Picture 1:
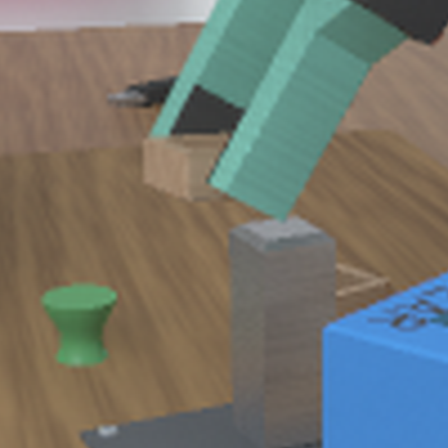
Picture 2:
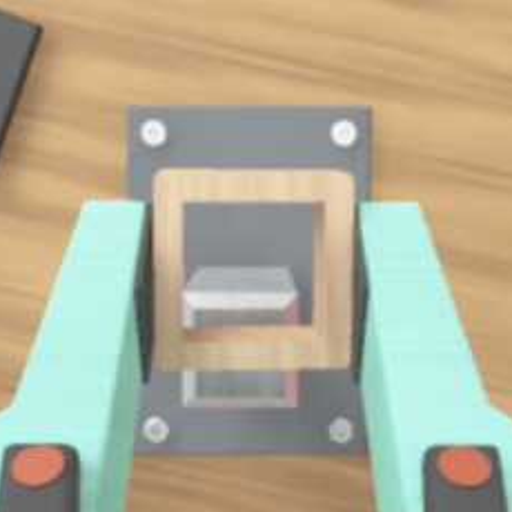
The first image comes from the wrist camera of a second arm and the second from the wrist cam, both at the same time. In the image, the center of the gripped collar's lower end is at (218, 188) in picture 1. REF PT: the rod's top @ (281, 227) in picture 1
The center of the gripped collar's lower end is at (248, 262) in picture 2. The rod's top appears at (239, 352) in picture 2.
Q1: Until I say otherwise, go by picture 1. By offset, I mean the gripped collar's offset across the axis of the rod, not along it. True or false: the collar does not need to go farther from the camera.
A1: False

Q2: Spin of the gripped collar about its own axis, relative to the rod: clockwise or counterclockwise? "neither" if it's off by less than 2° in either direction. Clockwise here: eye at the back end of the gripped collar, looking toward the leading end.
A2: neither

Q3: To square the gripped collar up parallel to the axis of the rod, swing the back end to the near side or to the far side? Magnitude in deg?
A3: Near side, 5.1°

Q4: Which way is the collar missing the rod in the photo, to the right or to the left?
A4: It's missing it to the left.

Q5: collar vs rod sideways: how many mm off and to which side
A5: 13.6 mm, left

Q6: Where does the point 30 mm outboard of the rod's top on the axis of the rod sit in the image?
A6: (280, 92)

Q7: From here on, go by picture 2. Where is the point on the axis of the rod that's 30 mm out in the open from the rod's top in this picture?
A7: (235, 397)

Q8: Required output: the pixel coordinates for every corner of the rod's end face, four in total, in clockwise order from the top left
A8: (194, 307), (285, 307), (284, 397), (194, 397)

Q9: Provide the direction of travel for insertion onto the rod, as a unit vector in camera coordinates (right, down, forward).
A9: [0.00, -0.09, 1.00]

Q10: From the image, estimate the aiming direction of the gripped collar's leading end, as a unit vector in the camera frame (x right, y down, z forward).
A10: [-0.07, -0.14, 0.99]

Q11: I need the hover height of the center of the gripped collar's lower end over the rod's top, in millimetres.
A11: 10.4 mm

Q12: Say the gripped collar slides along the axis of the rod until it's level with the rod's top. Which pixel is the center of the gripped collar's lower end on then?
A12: (249, 256)

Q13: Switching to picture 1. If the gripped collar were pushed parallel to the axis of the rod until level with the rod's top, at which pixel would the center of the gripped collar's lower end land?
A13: (219, 234)
